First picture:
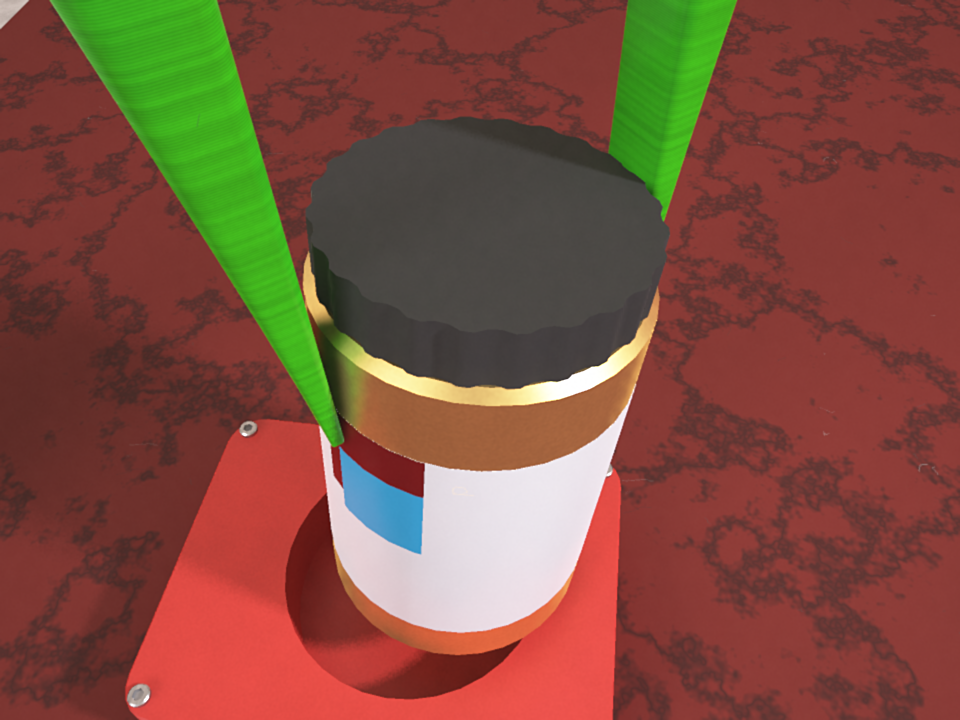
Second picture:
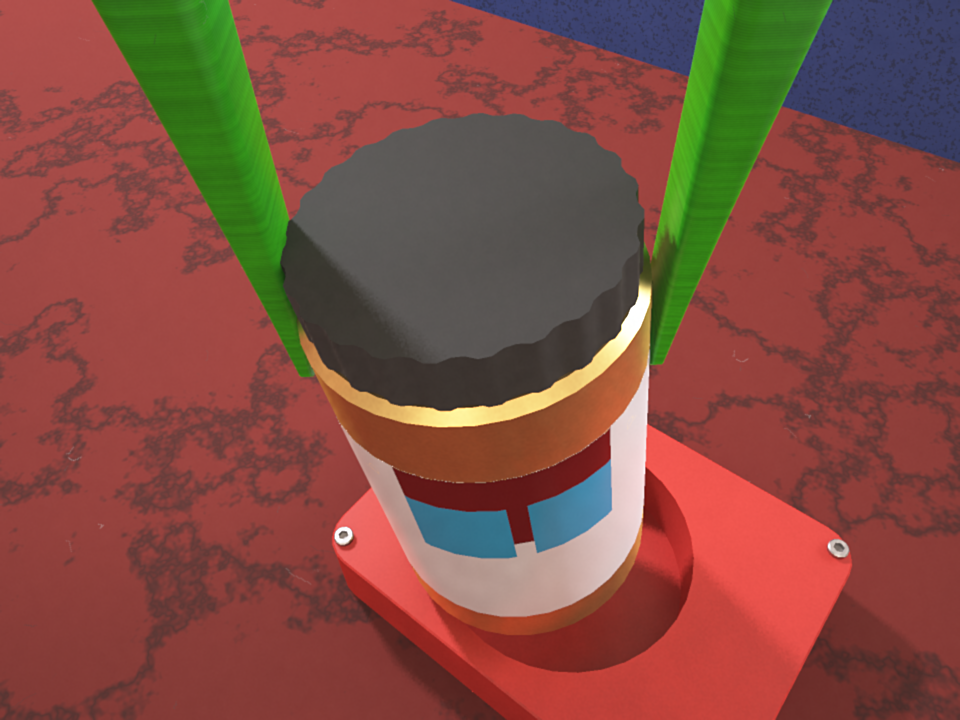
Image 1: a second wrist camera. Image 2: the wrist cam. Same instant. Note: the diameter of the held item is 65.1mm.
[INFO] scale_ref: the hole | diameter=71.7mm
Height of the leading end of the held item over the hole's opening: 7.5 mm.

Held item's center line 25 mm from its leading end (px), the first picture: (461, 487)

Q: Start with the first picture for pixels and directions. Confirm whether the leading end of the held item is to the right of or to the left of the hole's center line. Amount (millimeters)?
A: 12.1 mm right

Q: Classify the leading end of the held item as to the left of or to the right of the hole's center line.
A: Right

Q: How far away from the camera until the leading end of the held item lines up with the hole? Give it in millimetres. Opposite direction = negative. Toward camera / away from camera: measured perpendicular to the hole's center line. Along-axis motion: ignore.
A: -1.2

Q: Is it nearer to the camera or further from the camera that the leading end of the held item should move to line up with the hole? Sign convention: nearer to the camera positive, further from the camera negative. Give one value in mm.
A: 1.2
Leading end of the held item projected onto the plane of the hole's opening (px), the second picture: (521, 532)
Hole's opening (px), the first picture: (415, 563)
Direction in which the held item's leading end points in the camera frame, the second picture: [0.14, 0.63, 0.77]
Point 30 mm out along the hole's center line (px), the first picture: (404, 510)
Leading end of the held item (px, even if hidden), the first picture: (456, 540)
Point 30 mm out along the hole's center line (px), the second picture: (571, 487)
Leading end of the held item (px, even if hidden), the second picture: (522, 520)
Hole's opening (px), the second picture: (563, 541)

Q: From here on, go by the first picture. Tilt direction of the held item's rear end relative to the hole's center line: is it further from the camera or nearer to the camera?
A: Further
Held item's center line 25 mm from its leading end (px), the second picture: (512, 474)

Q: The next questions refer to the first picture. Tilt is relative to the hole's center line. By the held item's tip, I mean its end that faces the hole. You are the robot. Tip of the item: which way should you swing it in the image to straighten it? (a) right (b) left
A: a

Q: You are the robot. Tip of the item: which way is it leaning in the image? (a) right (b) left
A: b
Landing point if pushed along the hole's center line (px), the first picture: (457, 552)

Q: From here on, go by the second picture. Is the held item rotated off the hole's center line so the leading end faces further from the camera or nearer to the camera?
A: Further

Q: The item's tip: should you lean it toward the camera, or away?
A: toward
